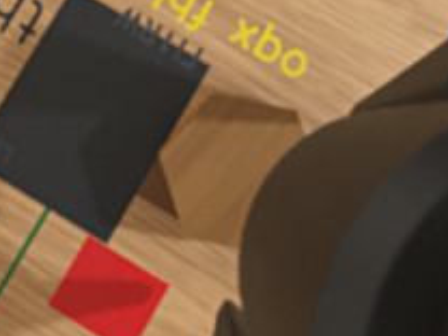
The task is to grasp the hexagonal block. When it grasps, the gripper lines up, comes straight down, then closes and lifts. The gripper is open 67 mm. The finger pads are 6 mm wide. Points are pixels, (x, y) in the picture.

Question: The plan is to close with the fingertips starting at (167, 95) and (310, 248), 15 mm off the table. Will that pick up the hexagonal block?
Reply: Yes.
